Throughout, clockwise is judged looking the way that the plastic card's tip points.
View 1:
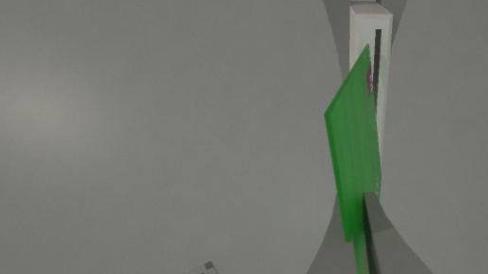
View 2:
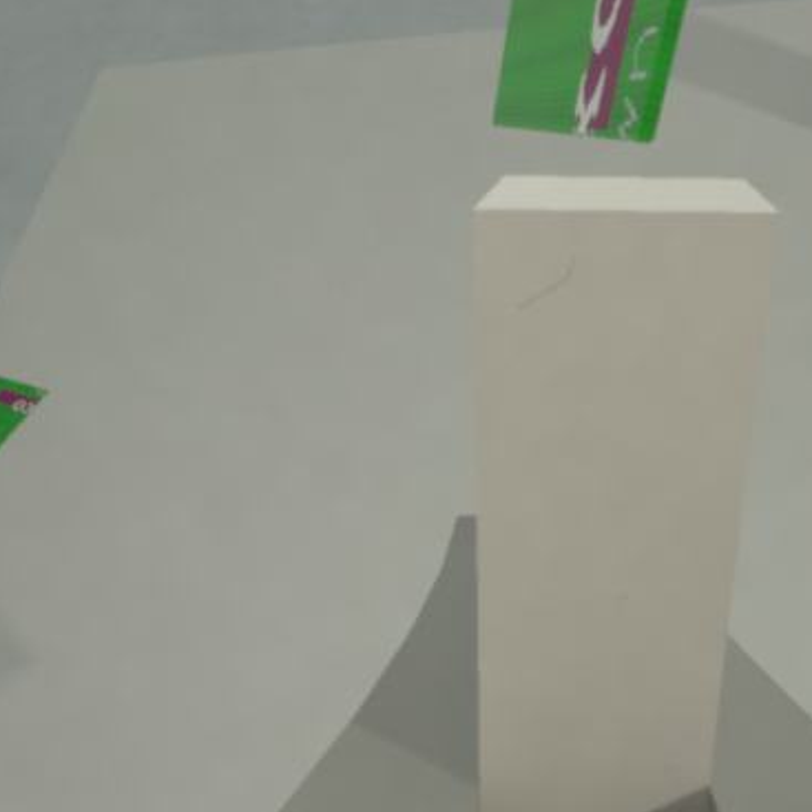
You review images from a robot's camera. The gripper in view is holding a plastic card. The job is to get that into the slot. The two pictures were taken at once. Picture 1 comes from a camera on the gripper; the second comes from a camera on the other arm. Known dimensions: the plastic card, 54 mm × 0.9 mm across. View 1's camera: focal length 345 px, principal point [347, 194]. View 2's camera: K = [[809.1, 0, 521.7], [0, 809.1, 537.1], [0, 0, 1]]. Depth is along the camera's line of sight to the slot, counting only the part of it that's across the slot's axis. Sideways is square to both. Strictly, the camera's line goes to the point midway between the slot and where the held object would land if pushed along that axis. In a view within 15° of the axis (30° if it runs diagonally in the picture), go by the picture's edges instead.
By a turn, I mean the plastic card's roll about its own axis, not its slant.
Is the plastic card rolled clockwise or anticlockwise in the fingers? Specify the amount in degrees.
anticlockwise, 8°
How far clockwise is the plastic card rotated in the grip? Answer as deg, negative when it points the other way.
-8
